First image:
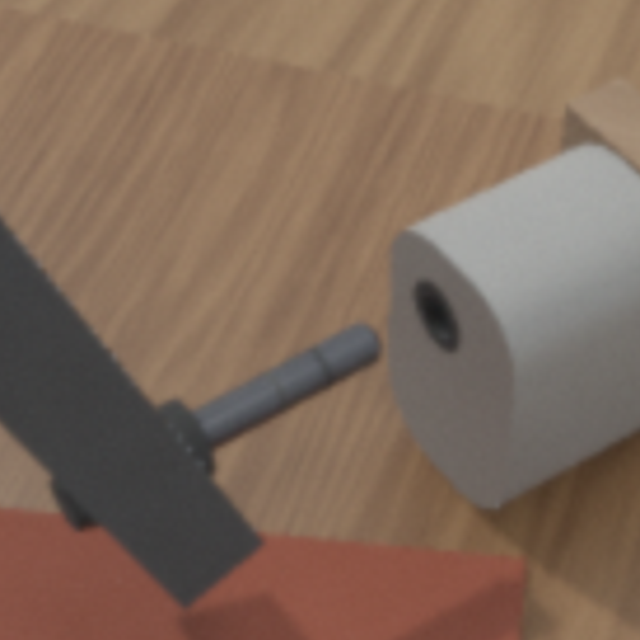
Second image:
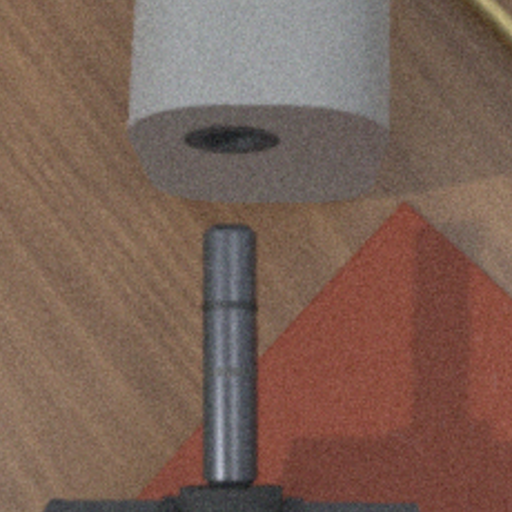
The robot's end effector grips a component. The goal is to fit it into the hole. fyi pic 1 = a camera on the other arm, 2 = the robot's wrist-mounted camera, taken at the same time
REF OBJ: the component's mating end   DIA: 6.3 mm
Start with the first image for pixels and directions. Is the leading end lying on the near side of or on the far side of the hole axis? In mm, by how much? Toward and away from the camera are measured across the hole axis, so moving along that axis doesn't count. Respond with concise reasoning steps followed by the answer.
The first image: leading end at (373, 339), hole at (436, 316)
The second image: leading end at (229, 227), hole at (231, 139)
Let g be the gap along the axis, d the offset away from the first image's camera, and s the offset downward in the first image
s ≈ -1.1 mm
In the first image it looks 9.4 mm out along the axis: 0.91 g + 0.42 d = 9.4
In the second image it looks 0.1 mm across the axis (right is positive): -0.57 d + 0.82 s = 0.1
Solving: g = 11.1 mm, d = -1.8 mm
Final answer: Near side, 1.8 mm
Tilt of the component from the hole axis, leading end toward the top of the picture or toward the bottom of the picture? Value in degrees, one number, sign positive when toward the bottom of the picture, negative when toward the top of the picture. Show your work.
Leading end at (373, 339)
50 mm back along its center line: (65, 505)
If it were straight, that would be at (60, 494)
The difference has a component of 11.6 px toward the bottom of the picture
At about 7.61 px/mm, that's 11.6 / 7.61 = 1.5 mm
Its rear end leans asin(1.5 / 50) = 2° that way, so its leading end points toward the top of the picture
Final answer: -2
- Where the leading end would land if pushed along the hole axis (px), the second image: (232, 134)
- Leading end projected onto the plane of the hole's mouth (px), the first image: (438, 306)
